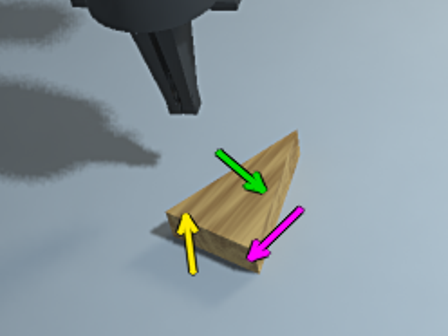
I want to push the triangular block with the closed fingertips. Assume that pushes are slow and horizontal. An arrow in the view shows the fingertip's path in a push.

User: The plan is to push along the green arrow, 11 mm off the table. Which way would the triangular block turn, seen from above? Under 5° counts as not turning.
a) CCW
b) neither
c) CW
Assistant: c
